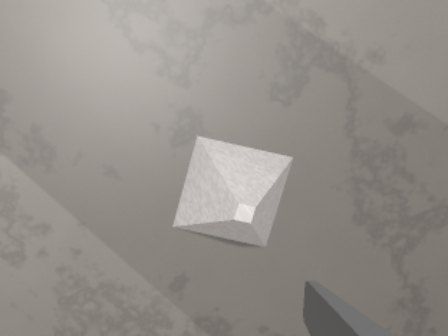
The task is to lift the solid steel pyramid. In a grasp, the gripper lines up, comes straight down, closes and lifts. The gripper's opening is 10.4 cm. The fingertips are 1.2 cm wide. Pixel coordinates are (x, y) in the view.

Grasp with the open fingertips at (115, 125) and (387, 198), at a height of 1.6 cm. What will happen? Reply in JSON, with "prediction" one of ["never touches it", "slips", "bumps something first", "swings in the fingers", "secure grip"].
{"prediction": "never touches it"}
